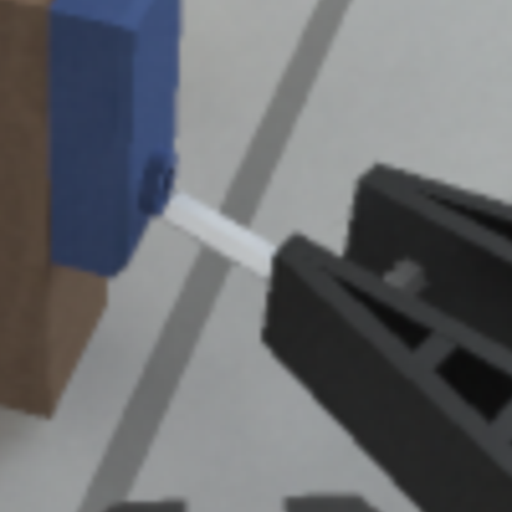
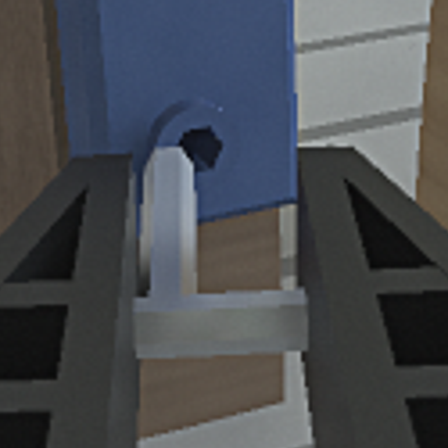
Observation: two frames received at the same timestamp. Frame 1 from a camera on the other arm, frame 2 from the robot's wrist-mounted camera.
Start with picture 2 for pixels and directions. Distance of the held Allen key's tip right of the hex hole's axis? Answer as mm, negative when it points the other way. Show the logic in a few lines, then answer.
Leading end at [169, 166], hex hole at [198, 150]
Gap along the axis ≈ 2.0 mm
Pushed straight in, it lands at [162, 159]
Its miss has a component of 36.6 px left
Scale that way ≈ 9.56 px/mm
Offset = 36.6 / 9.56 = 3.8 mm
Answer: -3.8
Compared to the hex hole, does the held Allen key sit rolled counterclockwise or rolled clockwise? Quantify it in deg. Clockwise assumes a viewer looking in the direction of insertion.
0°
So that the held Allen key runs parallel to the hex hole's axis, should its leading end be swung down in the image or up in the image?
Down
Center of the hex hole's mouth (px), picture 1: [167, 183]
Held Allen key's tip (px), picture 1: [172, 206]
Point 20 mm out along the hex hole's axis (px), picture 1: [312, 219]
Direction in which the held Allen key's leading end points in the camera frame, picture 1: [-0.79, -0.51, 0.35]
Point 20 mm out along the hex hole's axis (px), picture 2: [282, 227]
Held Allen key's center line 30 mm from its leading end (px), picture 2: [166, 321]
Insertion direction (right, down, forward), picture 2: [-0.36, -0.31, 0.88]
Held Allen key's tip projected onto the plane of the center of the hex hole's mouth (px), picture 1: [158, 203]
